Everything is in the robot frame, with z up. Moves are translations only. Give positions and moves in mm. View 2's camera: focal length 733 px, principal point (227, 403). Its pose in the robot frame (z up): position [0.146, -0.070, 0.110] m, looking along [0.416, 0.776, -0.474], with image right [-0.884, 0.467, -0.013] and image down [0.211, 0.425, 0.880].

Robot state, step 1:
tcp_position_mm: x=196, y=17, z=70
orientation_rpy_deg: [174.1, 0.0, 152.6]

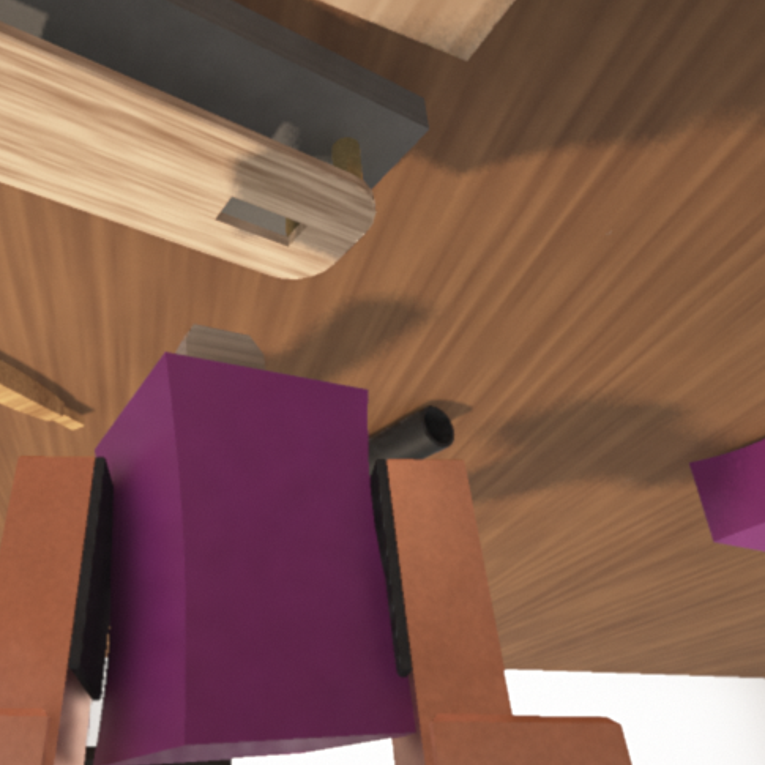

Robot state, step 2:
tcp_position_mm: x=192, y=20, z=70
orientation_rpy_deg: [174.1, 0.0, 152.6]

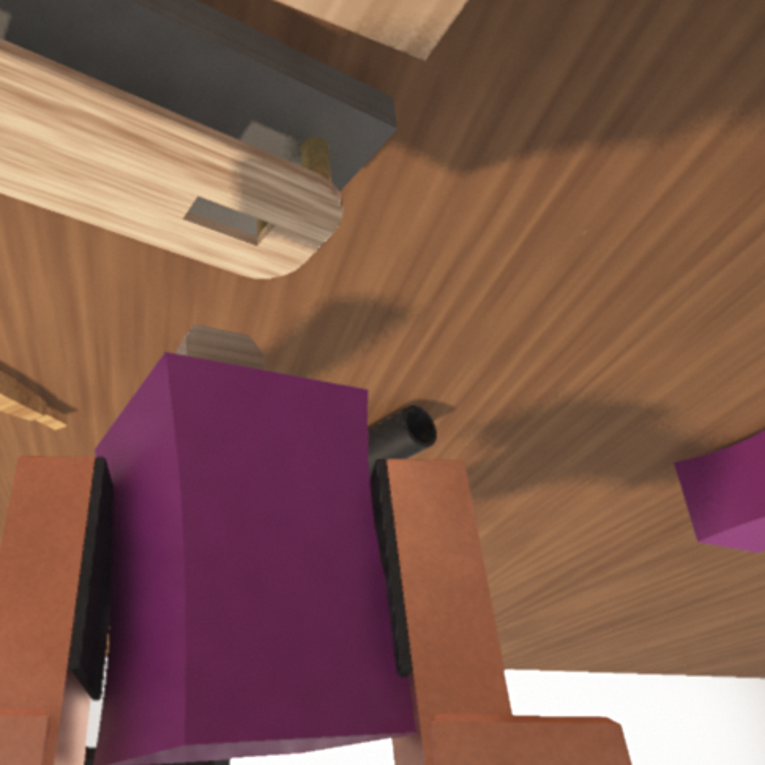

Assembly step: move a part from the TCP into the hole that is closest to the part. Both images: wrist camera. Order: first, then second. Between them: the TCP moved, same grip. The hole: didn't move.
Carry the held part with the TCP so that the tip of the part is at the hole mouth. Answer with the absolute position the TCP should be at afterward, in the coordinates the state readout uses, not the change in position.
x=190, y=19, z=48
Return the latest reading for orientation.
[174.1, 0.0, 152.6]
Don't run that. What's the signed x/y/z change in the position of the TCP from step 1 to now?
x=-4, y=3, z=0
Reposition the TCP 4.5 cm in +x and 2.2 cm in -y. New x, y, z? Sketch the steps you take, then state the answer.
Now at x=192, y=20, z=70
Move by x=45, y=-22, z=0
x: 192 + 45 = 237
y: 20 - 22 = -2
z: 70 + 0 = 70
Final answer: x=237, y=-2, z=70
